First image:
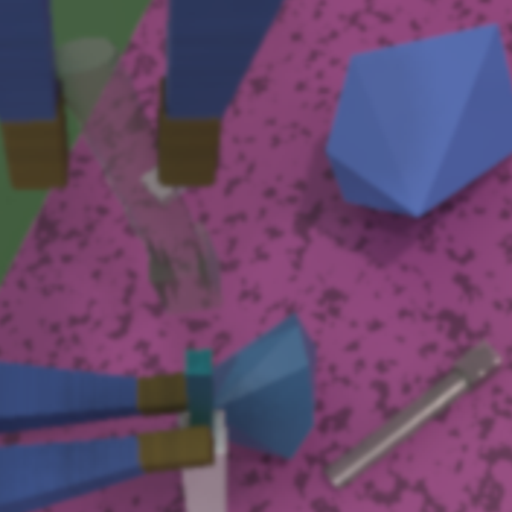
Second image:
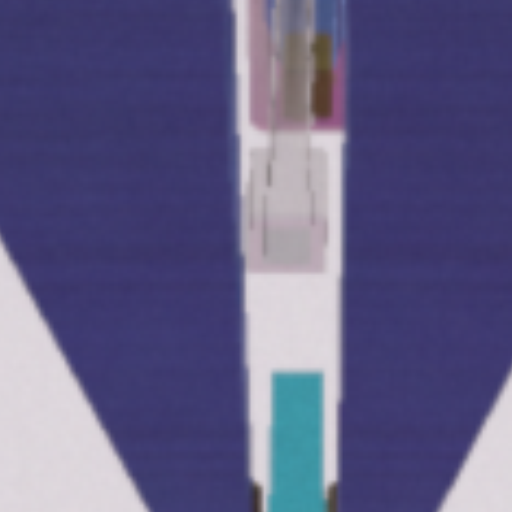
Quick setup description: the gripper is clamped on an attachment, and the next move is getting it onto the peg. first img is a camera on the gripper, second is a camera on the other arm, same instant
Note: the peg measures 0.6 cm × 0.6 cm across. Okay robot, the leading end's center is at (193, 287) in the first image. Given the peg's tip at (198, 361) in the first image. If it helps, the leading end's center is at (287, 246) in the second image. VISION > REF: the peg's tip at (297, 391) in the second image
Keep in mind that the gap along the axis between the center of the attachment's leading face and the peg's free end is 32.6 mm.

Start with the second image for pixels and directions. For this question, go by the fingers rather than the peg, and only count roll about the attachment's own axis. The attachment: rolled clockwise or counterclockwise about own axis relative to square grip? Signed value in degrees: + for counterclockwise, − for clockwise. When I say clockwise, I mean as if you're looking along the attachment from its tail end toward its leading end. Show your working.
Across its leading end, its midline runs from (247, 246) to (327, 246)
Square in the fingers, that would run from (247, 246) to (327, 246)
So it's rolled about 0°
Answer: 0

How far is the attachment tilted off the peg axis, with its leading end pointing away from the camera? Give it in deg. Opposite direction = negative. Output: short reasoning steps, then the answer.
Leading end at (287, 246)
50 mm back along its center line: (292, 35)
If it were straight, that would be at (290, 84)
The difference has a component of 50.9 px toward the camera
At about 5.65 px/mm, that's 50.9 / 5.65 = 9.0 mm
Its tail end leans asin(9.0 / 50) = 10° that way, so its leading end points away from the camera
Answer: +10

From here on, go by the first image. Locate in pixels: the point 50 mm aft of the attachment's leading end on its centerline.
(124, 145)

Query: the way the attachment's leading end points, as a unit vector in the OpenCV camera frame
[0.27, 0.54, 0.80]

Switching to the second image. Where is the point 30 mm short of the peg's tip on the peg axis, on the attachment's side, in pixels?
(299, 256)

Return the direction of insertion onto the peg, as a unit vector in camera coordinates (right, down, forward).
[0.00, 0.69, -0.73]

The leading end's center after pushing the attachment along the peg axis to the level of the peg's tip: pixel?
(283, 391)

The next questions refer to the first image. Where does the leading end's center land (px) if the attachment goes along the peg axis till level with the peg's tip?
(197, 354)

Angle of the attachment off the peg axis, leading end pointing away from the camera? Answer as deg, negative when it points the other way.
0
